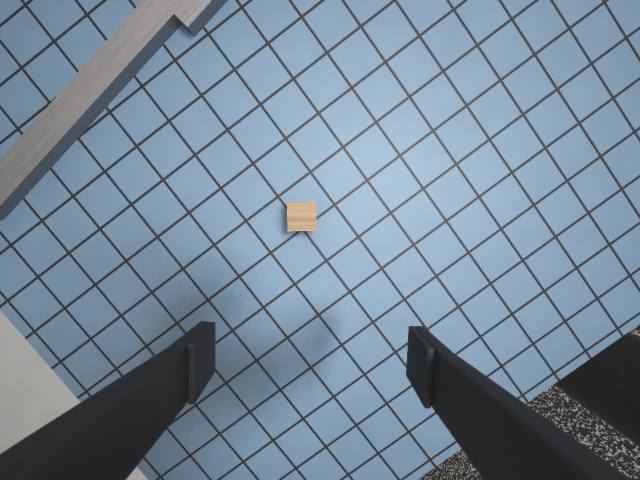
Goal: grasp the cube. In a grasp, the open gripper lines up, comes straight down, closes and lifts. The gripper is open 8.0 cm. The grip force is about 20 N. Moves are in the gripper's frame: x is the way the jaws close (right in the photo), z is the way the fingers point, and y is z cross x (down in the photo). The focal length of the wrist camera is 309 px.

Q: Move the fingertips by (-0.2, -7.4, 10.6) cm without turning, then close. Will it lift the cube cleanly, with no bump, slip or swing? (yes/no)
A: no

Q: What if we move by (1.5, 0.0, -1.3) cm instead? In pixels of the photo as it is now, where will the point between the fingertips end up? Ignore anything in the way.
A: (352, 364)

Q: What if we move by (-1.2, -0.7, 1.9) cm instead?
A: (288, 315)

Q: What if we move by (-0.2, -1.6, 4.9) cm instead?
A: (309, 283)

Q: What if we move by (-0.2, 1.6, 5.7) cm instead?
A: (308, 333)
